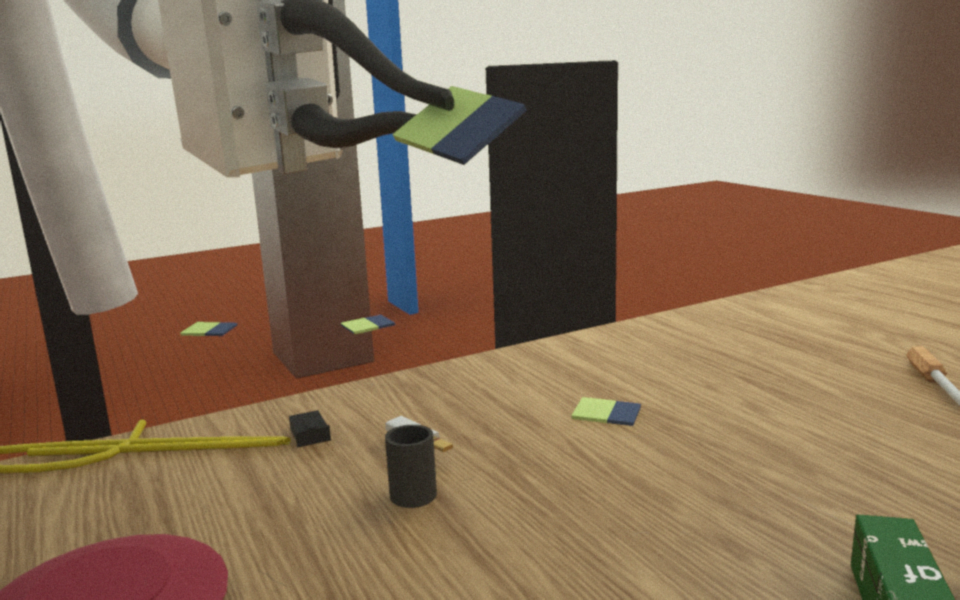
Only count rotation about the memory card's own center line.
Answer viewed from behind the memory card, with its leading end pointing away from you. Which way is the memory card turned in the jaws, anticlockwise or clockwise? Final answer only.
Clockwise
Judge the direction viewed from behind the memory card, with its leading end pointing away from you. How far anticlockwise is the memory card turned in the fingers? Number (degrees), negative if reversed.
-27
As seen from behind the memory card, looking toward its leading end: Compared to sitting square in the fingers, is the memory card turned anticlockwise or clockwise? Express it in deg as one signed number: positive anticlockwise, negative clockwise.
-27
